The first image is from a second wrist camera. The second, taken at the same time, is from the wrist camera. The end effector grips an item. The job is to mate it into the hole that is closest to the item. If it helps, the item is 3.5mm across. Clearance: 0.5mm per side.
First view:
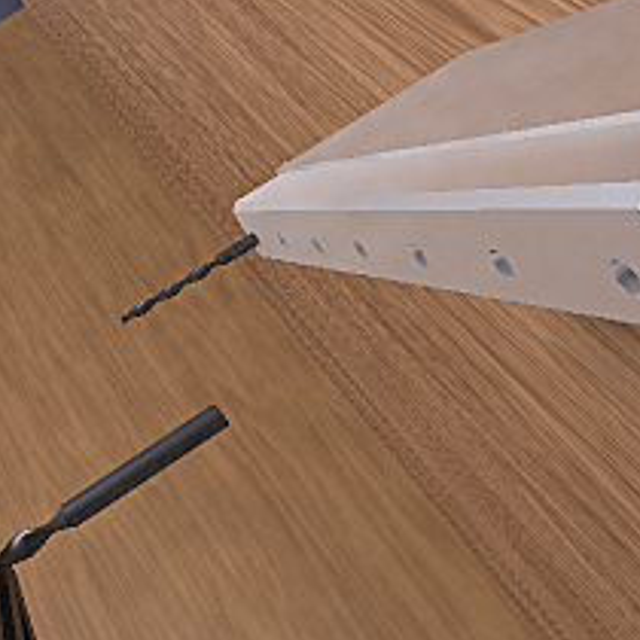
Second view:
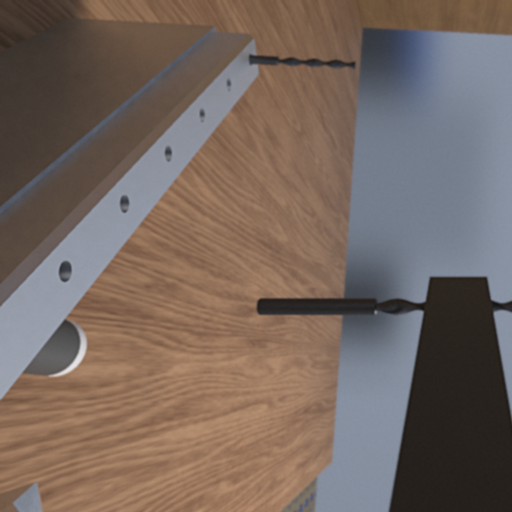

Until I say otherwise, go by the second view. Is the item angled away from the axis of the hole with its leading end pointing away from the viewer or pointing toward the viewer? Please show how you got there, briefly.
If it were straight, the item would be seen about 74° from end-on
It's seen about 72° from end-on
Its rear end leans 74 - 72 = 2° toward the viewer, so its leading end points away from the viewer
Final answer: Away
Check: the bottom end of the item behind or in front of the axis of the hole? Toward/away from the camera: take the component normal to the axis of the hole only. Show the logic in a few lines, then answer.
The second view: leading end at (258, 306), hole at (65, 271)
The first view: leading end at (222, 413), hole at (501, 264)
Let g be the gap along the axis, d the offset away from the second view's camera, and s the offset downward in the second view
s ≈ 5.6 mm
In the second view it looks 34.6 mm out along the axis: 0.86 g + 0.51 d - 0.01 s = 34.6
In the first view it looks -1.8 mm across the axis (down is positive): -0.81 d - 0.58 s = -1.8
Solving: g = 41.4 mm, d = -1.8 mm
Final answer: In front
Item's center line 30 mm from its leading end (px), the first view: (33, 539)
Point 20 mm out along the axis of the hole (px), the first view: (366, 344)
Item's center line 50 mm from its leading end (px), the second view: (498, 306)
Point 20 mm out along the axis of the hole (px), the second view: (161, 275)
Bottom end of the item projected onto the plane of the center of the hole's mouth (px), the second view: (57, 298)
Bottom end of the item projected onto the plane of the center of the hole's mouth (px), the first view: (506, 244)
